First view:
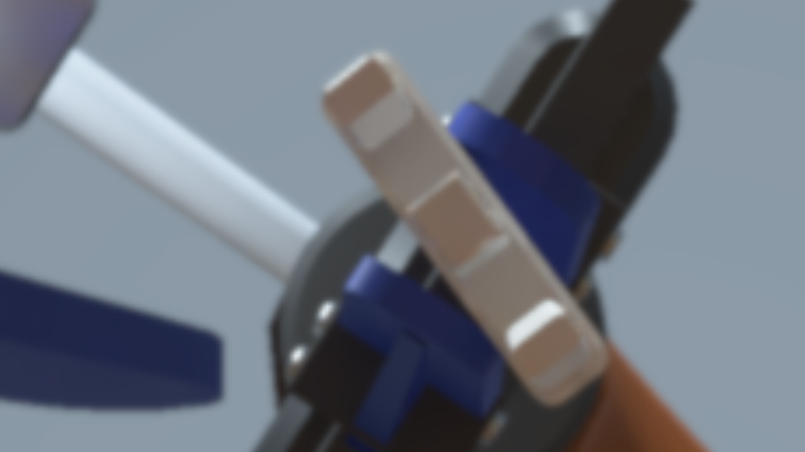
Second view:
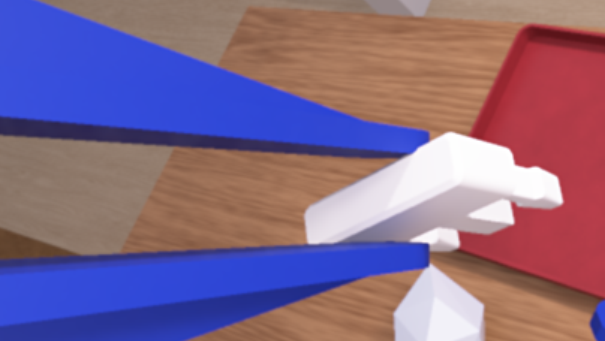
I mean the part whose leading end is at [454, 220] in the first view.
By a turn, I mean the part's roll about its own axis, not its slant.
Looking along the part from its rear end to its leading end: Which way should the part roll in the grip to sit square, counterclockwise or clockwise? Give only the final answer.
Clockwise
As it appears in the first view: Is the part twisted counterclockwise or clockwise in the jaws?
Clockwise
